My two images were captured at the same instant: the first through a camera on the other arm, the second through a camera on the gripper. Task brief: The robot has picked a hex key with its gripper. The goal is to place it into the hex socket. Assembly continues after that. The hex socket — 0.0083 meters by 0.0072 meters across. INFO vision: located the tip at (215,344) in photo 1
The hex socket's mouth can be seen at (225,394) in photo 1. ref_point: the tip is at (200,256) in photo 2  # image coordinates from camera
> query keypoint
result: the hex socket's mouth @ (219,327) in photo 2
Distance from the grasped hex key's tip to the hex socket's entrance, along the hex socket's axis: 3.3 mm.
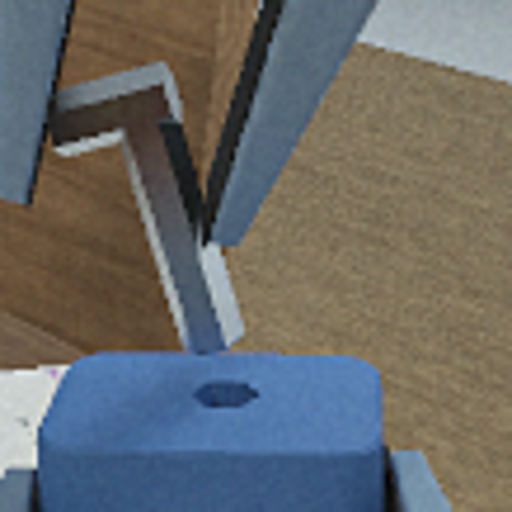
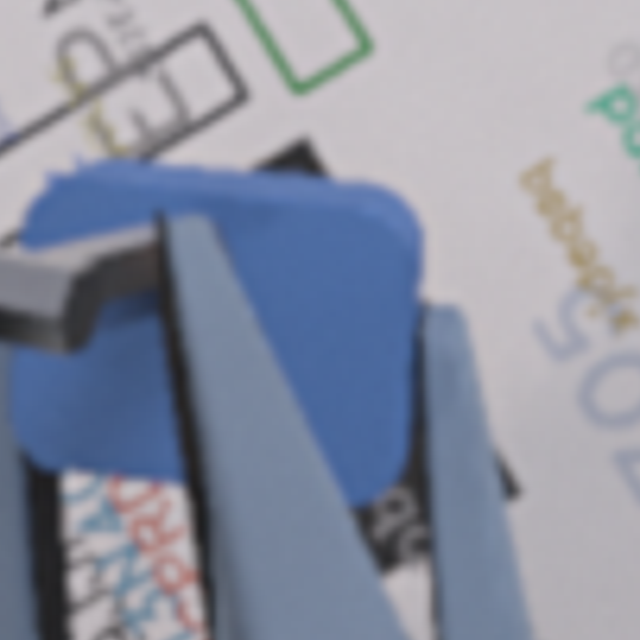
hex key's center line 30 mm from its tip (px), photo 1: (142,108)
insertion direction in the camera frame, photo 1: [0.02, 0.98, 0.19]
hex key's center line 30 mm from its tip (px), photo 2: (44,300)
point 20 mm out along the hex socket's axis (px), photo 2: (183,373)
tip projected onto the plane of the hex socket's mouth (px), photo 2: (205,250)
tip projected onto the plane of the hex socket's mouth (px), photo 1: (216,370)
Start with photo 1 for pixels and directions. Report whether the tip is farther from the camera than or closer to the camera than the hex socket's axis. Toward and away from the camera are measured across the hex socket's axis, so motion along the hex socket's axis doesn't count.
farther
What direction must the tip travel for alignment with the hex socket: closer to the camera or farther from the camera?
closer
